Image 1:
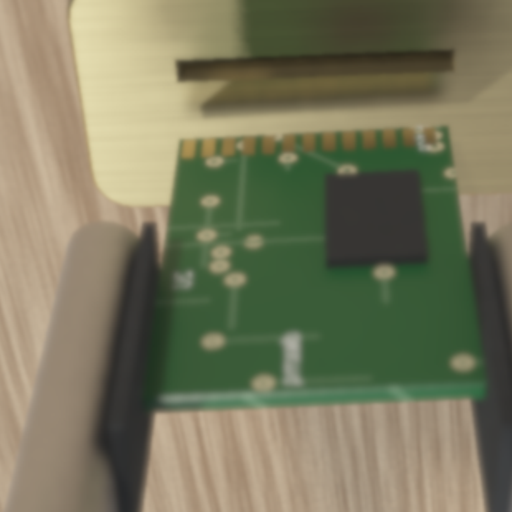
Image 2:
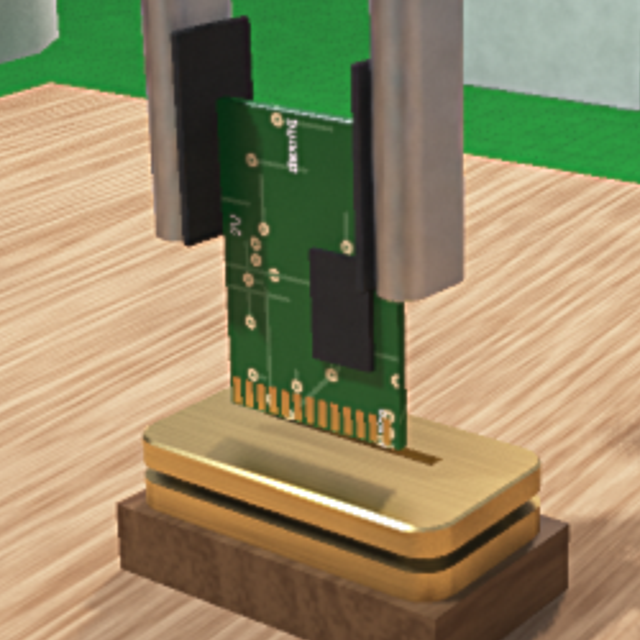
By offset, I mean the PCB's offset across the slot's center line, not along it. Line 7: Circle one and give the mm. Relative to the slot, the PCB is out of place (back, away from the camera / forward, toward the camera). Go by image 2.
Forward, toward the camera, 4.4 mm

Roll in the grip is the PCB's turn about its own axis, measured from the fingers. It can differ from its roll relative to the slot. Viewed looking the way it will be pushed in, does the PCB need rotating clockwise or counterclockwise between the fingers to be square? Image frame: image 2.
clockwise

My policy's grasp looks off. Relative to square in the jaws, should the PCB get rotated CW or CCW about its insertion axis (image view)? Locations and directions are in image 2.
CW

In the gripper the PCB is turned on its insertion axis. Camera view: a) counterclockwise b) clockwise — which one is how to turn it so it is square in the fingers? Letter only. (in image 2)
b

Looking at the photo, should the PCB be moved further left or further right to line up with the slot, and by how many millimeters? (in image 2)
Further right, 4.2 mm
